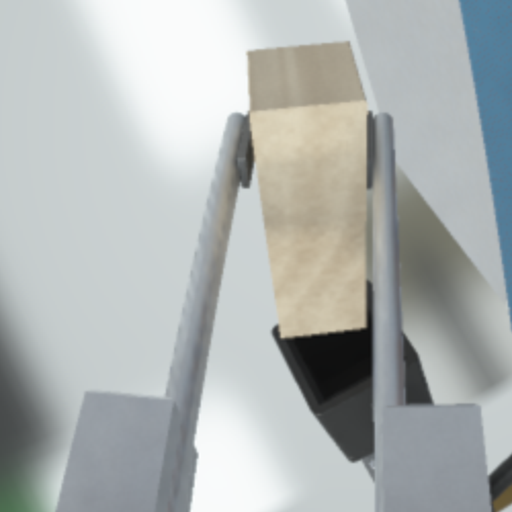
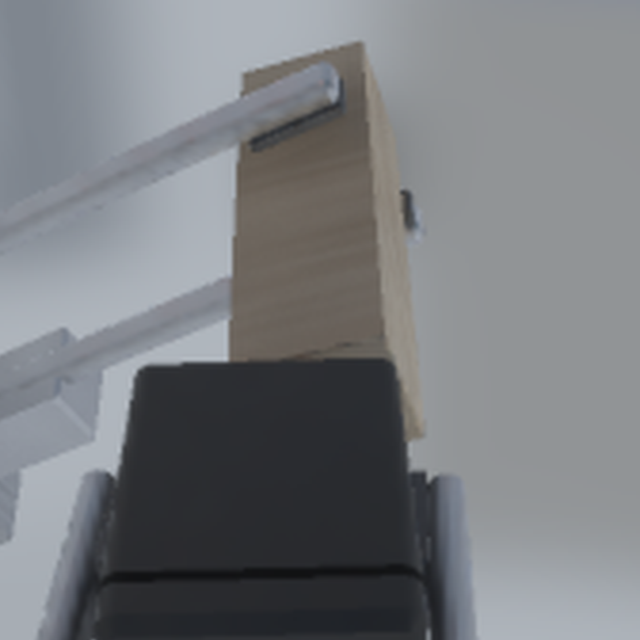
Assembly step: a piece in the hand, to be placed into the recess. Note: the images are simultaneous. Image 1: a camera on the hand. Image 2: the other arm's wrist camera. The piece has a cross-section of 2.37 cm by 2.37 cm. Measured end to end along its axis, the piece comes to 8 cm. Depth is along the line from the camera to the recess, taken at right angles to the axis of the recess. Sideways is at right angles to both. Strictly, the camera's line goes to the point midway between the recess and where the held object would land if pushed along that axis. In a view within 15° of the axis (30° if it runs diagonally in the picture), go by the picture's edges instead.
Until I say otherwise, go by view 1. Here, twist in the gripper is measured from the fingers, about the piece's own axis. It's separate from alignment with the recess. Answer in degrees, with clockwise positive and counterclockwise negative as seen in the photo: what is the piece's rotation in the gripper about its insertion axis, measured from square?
-10°
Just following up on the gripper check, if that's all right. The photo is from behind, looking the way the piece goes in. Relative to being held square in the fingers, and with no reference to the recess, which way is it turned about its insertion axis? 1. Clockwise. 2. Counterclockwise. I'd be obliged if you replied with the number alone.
2
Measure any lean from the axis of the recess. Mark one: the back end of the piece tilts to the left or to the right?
right
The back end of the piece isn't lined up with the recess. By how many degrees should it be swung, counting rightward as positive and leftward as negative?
-13°
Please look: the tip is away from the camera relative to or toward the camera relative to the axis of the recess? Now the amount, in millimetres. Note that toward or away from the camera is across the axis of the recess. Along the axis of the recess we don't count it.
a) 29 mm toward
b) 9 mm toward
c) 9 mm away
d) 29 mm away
c
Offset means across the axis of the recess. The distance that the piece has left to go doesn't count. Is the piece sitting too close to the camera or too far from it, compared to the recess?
Too far
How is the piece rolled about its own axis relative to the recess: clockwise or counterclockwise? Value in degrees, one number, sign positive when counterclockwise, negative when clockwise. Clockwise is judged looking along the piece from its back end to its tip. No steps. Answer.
-17
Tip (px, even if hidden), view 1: [318, 300]
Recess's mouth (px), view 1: [342, 343]
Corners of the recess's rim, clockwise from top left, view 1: [288, 332], [360, 294], [398, 355], [322, 397]
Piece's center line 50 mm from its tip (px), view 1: [309, 175]
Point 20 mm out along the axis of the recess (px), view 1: [325, 312]
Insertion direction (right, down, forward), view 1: [0.19, 0.70, 0.69]
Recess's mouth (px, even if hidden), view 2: [269, 464]
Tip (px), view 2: [329, 407]
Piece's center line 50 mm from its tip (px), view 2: [323, 197]
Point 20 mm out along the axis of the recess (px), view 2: [271, 385]
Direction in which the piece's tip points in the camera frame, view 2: [0.05, 0.78, -0.63]
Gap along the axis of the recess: 14 mm
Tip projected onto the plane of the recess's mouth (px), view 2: [332, 463]
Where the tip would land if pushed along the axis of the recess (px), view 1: [329, 322]
